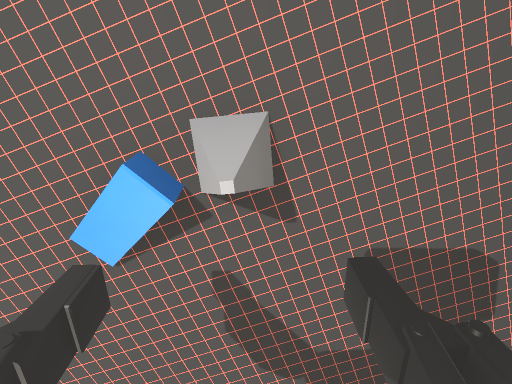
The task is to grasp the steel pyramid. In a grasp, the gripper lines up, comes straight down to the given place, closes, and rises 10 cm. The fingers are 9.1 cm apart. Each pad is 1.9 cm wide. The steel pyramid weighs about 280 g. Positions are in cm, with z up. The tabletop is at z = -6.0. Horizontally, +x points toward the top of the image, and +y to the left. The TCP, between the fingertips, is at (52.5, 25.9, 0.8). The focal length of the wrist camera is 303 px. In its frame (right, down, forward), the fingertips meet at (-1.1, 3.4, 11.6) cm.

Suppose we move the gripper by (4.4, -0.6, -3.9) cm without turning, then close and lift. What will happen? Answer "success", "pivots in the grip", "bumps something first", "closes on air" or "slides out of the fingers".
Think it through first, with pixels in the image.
Open fingertips: (140, 148) and (342, 143)
Their height above the table: 2.9 cm
Way in: clear.
The fingers overlap it by 2.5 cm from their tips.
Width at the pads: 2.1 cm
Once gripped, the pads press on it about 20° from head-on.
Weight: about 280 g
Center of mass: (232, 161), 0.6 cm horizontally from the middle of where it's gripped
The pads can hold that.
Answer: success

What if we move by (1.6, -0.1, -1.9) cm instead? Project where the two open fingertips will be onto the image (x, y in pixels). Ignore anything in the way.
(122, 224) and (337, 219)

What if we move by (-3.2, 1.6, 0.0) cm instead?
(81, 349) and (299, 342)
